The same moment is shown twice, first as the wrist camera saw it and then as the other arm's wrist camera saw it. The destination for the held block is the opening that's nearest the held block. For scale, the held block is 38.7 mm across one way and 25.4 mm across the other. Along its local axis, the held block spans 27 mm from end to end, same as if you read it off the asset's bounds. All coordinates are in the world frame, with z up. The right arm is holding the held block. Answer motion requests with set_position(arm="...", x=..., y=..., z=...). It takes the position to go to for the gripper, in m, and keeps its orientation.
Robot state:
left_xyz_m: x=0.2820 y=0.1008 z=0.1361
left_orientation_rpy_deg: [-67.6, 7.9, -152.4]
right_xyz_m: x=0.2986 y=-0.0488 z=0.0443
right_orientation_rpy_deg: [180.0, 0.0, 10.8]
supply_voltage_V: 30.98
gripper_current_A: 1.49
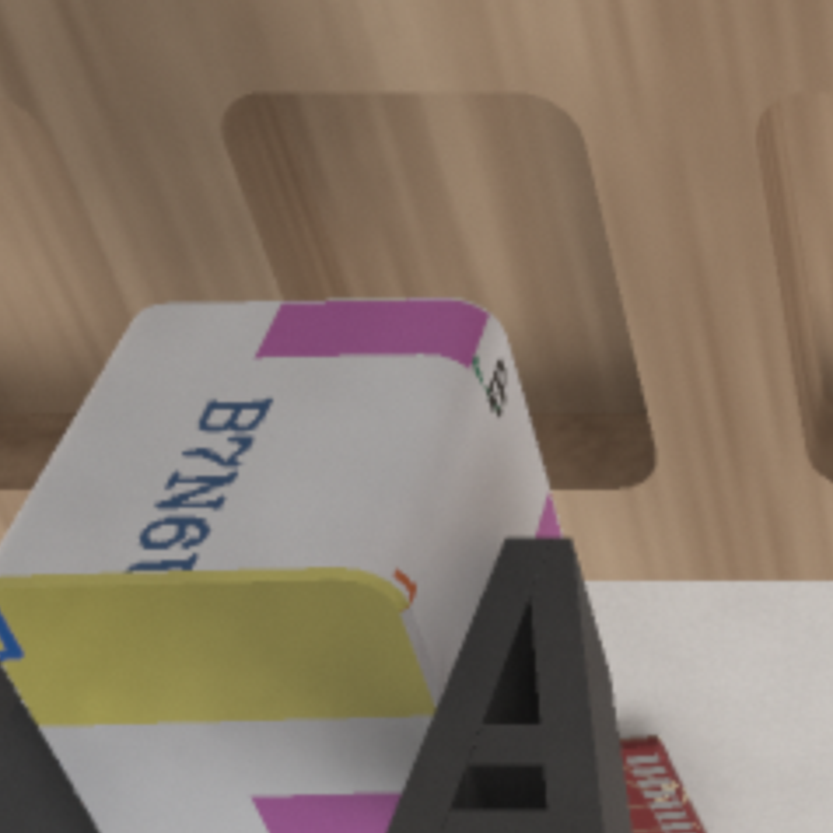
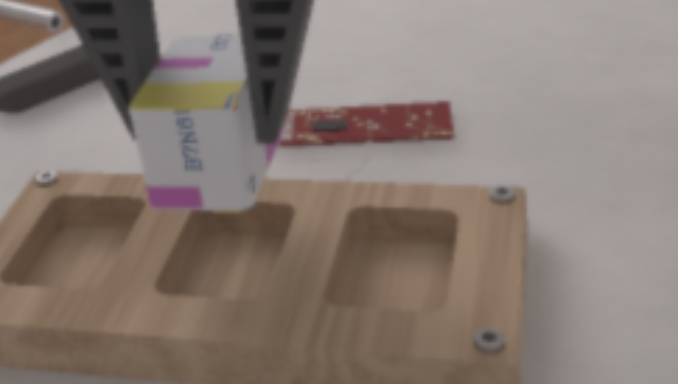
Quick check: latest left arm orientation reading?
[-67.6, 7.9, -152.4]

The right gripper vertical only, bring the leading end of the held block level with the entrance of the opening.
set_position(arm="right", x=0.2986, y=-0.0488, z=0.0234)

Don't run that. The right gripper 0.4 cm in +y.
set_position(arm="right", x=0.2986, y=-0.0448, z=0.0443)
